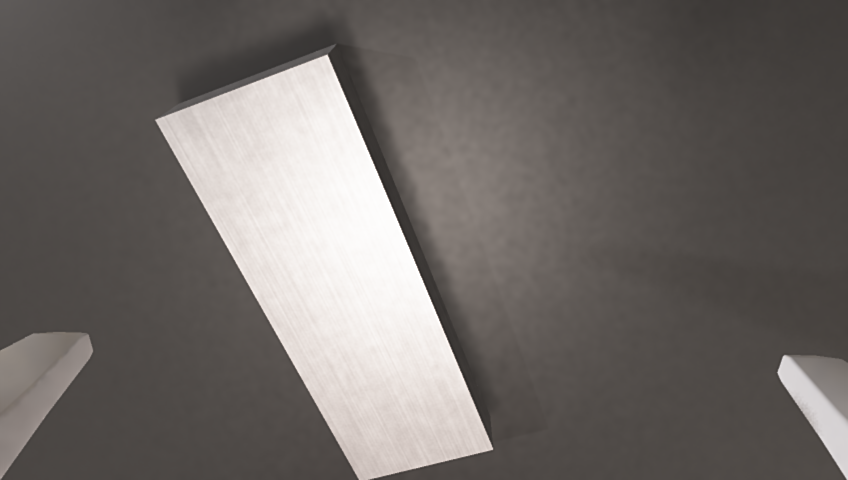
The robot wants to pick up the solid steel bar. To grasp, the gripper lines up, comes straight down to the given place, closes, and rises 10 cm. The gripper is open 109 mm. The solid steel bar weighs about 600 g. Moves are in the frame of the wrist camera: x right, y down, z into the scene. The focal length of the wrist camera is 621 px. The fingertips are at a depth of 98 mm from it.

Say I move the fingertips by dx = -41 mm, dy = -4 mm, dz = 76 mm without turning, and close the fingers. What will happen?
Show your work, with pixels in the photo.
Open fingertips: (88, 284) and (475, 295)
Their height above the table: 6 mm
Way in: clear.
The fingers overlap it by 9 mm from their tips.
Width at the pads: 46 mm
Once gripped, the pads press on it about 15° from head-on.
Weight: about 600 g
Center of mass: (350, 292), 3 mm horizontally from the middle of where it's gripped
The pads can hold that.
Answer: It's held firmly, and lifts cleanly.

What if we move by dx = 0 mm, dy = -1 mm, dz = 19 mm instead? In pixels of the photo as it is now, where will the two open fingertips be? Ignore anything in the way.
(143, 320) and (722, 338)

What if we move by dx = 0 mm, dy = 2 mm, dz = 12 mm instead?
(127, 345) and (740, 364)

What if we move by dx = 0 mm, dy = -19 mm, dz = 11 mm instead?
(125, 227) and (744, 245)
